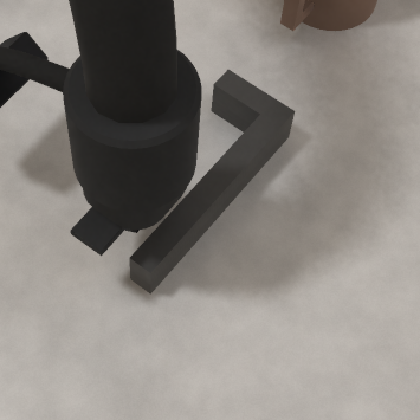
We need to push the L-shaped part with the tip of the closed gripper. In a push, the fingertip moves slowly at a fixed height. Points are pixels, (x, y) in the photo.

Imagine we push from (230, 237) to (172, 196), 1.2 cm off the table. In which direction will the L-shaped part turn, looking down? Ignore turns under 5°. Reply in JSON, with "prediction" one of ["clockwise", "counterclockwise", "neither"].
{"prediction": "clockwise"}
